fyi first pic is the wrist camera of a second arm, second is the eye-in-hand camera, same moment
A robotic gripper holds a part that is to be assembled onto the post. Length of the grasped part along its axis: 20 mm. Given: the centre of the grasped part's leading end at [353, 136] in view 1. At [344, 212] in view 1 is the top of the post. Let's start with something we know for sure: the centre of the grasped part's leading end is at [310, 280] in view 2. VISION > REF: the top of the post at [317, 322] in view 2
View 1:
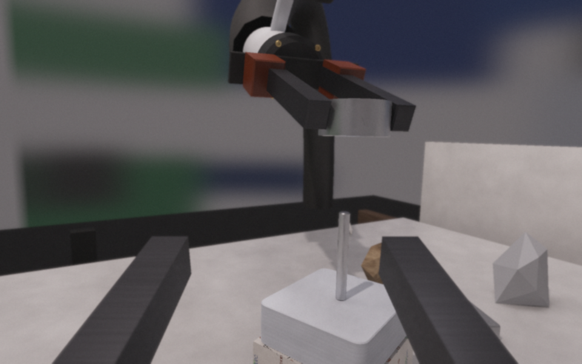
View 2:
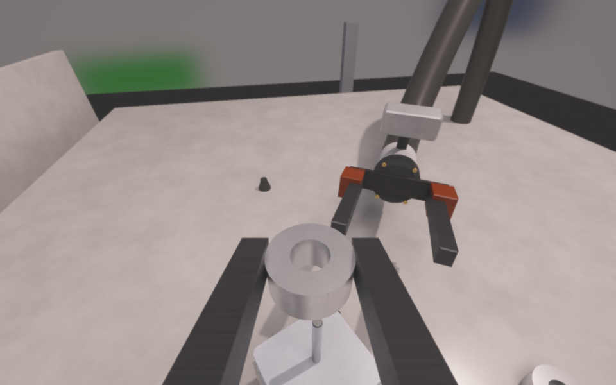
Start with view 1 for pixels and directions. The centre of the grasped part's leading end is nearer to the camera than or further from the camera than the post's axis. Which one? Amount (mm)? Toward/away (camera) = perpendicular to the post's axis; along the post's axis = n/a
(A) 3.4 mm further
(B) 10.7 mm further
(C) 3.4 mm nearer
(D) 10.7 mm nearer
A

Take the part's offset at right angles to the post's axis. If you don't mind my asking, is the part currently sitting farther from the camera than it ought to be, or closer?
farther
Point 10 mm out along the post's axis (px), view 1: [345, 195]
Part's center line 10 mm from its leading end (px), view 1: [354, 119]
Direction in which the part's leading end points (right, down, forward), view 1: [-0.02, 0.99, 0.13]
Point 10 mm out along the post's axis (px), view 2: [317, 313]
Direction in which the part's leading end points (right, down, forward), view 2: [0.00, 0.79, 0.61]
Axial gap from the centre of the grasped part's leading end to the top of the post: 44.8 mm
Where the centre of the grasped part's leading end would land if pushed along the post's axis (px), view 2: [310, 324]
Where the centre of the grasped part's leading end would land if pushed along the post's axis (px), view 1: [349, 211]
